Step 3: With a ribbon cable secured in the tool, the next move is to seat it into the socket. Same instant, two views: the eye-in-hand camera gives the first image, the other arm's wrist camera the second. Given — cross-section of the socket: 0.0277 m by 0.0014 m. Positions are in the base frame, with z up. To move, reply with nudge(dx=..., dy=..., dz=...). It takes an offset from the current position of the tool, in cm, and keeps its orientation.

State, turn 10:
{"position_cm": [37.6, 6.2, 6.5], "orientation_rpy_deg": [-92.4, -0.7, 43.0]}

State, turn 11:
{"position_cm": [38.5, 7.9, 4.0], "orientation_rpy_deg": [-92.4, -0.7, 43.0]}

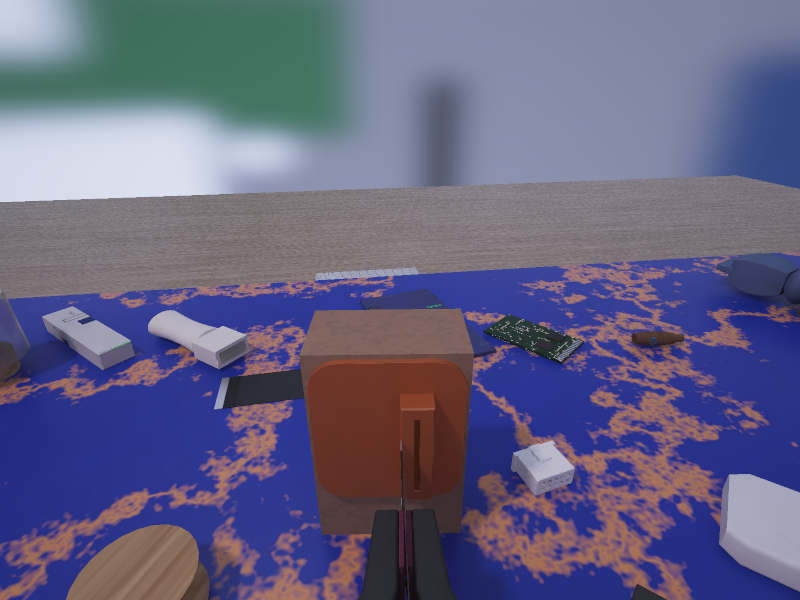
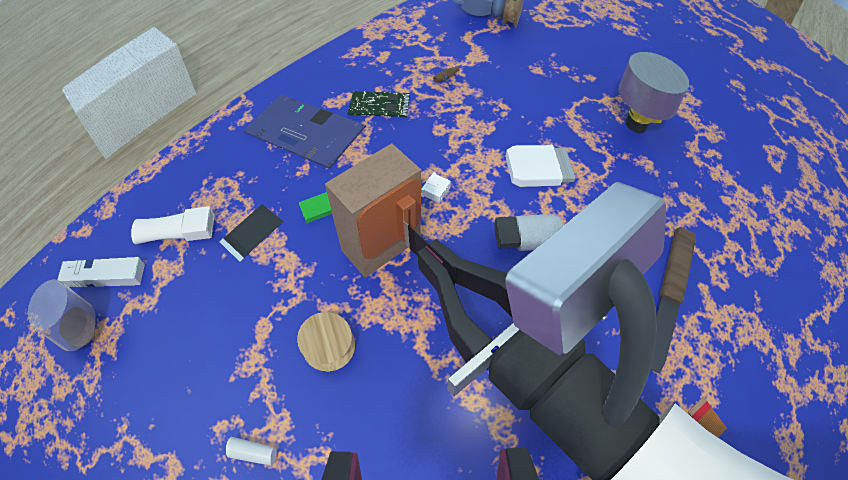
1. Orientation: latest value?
[-92.4, -0.7, 43.0]

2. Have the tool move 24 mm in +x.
nudge(dx=2.4, dy=0.0, dz=0.0)

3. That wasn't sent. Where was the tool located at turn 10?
[37.6, 6.2, 6.5]
